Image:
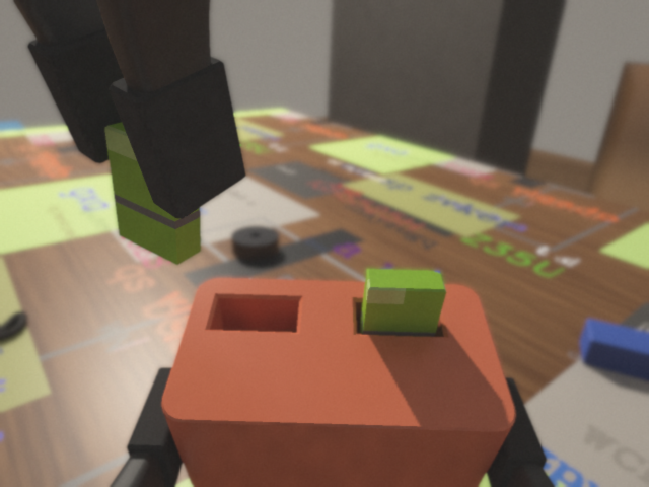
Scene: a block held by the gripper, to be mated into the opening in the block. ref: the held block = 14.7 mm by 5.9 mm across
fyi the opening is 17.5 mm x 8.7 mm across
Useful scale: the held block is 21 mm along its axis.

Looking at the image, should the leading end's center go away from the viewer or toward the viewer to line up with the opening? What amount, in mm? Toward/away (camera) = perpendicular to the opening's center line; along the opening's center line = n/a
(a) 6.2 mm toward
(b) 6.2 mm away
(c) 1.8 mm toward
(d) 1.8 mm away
a

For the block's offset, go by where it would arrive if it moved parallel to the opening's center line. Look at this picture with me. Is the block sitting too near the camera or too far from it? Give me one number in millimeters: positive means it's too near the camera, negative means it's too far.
-6.2 mm

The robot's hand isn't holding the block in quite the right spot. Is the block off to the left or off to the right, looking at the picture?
It's off to the left.

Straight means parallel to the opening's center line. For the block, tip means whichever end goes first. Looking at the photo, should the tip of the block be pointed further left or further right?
It should be pointed further right.

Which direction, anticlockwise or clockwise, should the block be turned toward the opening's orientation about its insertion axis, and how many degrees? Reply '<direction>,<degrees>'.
anticlockwise,30

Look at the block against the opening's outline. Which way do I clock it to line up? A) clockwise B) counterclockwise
B

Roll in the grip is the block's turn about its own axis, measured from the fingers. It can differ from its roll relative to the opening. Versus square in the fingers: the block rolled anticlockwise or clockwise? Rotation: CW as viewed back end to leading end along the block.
anticlockwise

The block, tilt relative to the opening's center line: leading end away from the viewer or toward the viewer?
toward

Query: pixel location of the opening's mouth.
(255, 312)

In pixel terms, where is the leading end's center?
(159, 245)

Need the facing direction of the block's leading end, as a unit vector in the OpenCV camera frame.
[-0.12, 0.84, 0.52]

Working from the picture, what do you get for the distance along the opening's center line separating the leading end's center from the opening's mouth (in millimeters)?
16.9

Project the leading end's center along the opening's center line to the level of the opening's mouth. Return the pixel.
(176, 307)

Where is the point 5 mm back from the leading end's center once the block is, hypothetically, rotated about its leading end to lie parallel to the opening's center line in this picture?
(154, 223)
